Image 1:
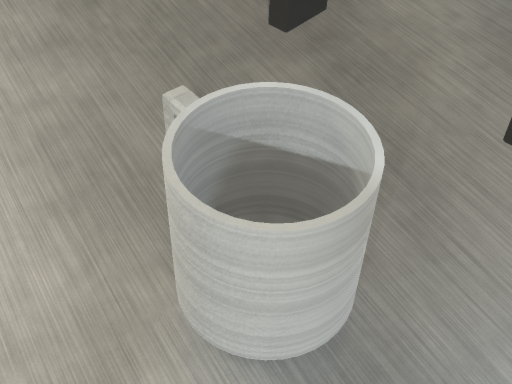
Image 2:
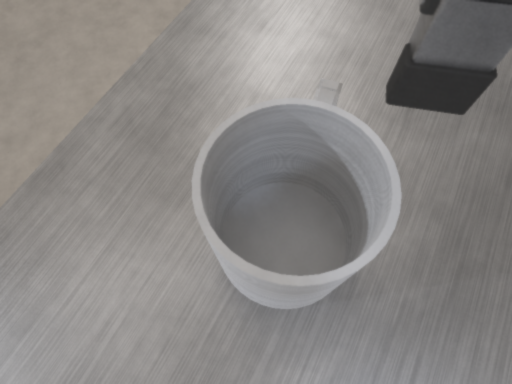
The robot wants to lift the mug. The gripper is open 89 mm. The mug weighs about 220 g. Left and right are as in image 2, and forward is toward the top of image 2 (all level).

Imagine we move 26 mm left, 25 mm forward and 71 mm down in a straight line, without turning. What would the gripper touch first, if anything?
The mug
